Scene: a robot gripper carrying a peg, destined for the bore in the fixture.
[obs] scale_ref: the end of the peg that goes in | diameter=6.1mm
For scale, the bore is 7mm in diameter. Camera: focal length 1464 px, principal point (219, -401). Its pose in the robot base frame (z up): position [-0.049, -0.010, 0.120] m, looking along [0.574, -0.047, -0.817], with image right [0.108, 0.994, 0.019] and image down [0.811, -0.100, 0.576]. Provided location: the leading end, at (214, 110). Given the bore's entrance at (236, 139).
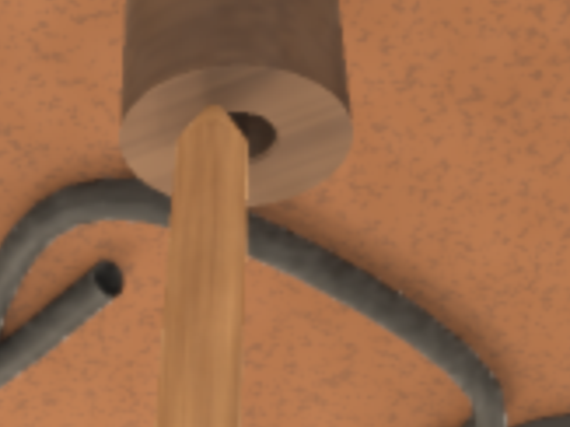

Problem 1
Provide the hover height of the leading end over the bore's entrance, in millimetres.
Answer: 0 mm
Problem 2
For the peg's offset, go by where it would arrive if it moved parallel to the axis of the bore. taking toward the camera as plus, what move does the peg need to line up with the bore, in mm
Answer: -4 mm
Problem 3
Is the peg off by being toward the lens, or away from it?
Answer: Toward the lens, 4 mm.
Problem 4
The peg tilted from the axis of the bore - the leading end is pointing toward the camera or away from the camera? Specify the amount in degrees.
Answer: away, 2 deg
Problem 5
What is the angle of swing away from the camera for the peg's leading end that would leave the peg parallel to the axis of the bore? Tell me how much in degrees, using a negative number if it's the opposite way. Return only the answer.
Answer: -2
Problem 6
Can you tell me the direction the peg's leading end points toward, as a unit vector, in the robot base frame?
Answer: [0.04, 0.06, -1.00]
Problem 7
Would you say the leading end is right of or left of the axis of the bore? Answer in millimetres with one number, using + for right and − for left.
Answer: -2
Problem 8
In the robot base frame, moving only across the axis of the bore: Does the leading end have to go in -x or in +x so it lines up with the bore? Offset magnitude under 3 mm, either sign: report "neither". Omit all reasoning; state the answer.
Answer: +x
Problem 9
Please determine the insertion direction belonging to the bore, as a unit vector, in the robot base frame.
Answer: [0.00, 0.00, -1.00]
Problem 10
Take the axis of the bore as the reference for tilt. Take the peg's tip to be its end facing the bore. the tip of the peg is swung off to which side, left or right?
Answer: right
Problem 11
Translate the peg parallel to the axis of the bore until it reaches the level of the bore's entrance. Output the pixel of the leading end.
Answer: (214, 108)
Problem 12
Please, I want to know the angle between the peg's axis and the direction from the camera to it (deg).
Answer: 53 deg
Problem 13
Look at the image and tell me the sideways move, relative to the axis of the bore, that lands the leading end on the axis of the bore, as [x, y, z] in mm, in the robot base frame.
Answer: [4.6, 1.4, 0.0]
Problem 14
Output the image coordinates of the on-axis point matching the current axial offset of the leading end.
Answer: (236, 141)
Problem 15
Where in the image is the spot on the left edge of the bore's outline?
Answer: (196, 140)
